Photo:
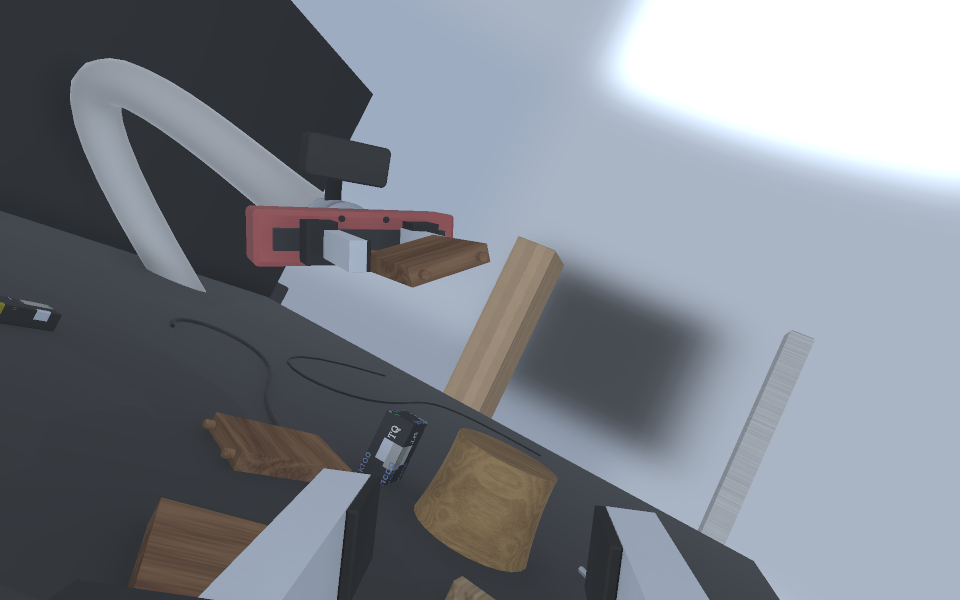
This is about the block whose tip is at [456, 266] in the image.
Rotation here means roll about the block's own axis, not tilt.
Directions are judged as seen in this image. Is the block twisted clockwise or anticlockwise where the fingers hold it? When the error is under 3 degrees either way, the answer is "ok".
Anticlockwise

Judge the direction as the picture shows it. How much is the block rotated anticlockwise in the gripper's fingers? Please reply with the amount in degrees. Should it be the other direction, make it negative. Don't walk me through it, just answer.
15

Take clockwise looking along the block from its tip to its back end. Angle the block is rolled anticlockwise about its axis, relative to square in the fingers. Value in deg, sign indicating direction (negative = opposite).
15

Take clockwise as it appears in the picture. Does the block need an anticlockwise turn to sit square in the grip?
No
